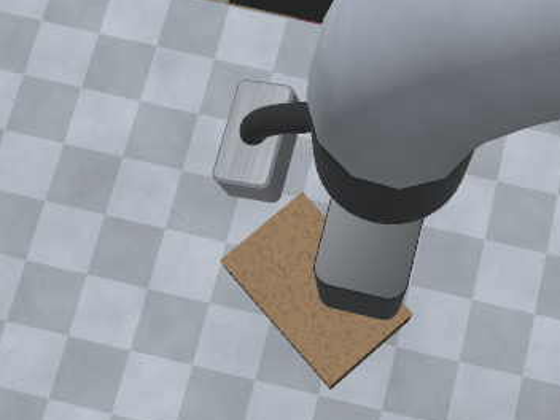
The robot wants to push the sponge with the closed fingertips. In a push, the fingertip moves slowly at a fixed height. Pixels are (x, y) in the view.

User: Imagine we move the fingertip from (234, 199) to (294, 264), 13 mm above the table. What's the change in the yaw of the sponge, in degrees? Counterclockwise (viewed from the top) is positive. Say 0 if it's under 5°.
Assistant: 0
